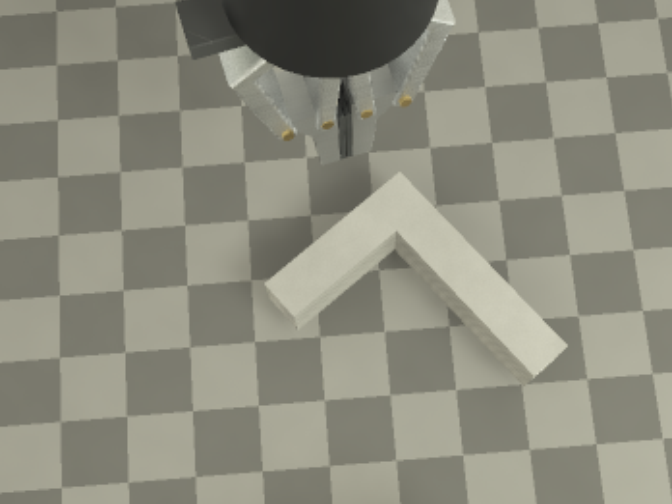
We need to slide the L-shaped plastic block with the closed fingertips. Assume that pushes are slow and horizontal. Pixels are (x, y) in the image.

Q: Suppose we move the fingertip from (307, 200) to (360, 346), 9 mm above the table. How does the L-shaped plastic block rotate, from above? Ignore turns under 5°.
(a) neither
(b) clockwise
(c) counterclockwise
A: c

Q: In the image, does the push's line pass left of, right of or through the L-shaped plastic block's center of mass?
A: Left of it

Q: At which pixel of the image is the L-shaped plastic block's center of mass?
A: (415, 274)

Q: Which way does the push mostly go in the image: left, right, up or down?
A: down
